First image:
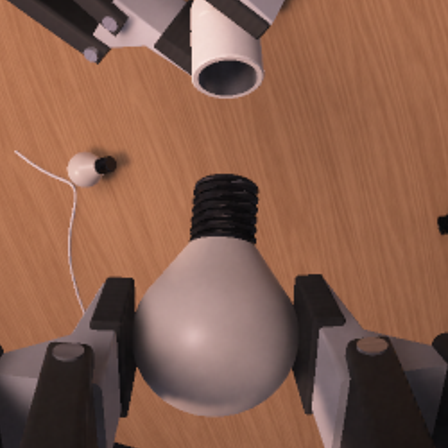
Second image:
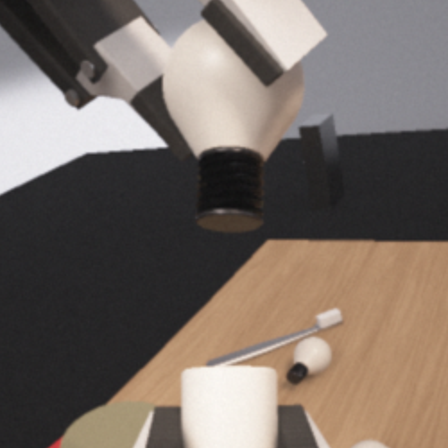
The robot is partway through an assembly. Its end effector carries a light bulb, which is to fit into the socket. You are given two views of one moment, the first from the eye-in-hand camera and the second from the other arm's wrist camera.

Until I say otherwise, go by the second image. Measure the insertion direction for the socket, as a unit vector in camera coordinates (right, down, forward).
[0.00, 0.90, -0.43]

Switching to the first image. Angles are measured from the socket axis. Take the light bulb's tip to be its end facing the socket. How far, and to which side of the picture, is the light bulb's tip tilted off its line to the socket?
5° to the right

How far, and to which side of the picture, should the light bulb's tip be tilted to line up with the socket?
5° to the left

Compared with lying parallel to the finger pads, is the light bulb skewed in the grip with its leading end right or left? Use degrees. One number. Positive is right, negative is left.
5

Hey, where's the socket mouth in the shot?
(227, 78)

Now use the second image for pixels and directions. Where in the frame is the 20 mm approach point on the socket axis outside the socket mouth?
(228, 270)

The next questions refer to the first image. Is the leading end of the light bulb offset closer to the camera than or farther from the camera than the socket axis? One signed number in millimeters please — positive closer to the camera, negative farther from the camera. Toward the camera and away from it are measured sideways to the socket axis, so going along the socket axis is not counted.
1

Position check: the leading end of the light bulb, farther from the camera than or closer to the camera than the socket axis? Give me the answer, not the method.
Closer

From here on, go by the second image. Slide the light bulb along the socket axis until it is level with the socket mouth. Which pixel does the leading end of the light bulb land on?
(230, 370)

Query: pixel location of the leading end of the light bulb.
(228, 223)

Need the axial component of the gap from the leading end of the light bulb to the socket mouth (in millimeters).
29

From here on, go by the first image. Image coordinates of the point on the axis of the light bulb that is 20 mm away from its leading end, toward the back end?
(220, 276)

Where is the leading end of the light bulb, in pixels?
(226, 187)

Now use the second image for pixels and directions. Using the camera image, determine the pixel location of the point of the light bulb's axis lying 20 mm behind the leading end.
(232, 133)

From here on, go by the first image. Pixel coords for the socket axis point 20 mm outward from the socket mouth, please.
(231, 150)

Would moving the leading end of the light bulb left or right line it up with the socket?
Right

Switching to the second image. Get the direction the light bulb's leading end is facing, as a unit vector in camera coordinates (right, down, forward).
[-0.05, 0.93, -0.36]

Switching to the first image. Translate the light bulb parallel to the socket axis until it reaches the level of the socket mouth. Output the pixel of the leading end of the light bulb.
(222, 77)

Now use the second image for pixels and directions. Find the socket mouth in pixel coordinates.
(229, 371)

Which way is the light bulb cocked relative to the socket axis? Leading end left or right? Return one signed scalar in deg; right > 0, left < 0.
-3

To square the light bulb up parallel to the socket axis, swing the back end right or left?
Left
